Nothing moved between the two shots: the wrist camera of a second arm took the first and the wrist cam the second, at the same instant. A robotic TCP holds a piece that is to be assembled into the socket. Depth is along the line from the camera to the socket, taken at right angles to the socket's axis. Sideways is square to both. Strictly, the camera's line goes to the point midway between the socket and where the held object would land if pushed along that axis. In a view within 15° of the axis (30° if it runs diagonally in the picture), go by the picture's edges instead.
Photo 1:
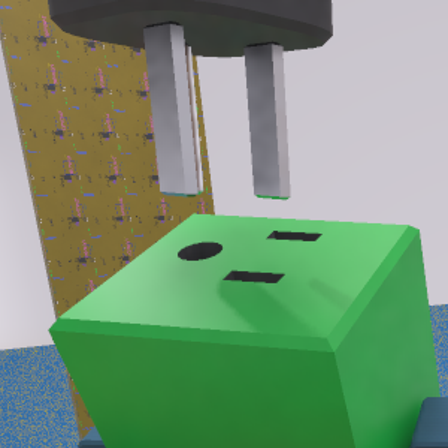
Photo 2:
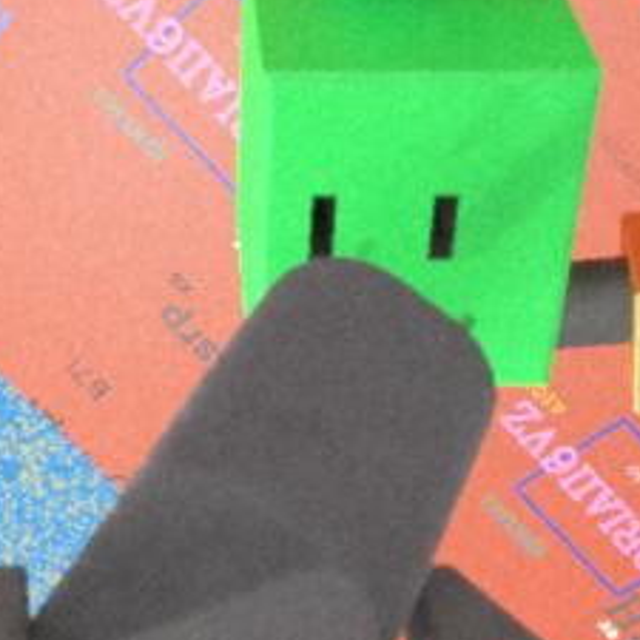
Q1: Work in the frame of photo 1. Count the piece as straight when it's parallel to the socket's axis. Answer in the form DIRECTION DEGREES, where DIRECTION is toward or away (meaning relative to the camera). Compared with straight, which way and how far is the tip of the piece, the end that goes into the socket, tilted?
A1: toward 18
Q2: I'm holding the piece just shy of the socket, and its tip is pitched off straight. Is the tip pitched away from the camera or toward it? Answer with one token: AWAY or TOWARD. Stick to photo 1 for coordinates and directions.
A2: TOWARD
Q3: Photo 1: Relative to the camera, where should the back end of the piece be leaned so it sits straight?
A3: Toward the camera
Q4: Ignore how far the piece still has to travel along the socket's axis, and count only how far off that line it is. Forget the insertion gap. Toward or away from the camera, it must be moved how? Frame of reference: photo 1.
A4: Toward the camera
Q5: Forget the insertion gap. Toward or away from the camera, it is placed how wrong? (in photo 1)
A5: Too far away from the camera
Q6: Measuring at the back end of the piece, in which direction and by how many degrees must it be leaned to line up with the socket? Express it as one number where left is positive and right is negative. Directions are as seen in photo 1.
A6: +12°
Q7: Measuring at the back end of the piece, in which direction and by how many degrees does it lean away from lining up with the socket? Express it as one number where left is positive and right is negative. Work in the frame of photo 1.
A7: -12°
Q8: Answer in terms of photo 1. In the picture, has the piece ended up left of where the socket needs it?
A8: Yes
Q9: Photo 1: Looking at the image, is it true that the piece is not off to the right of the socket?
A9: Yes
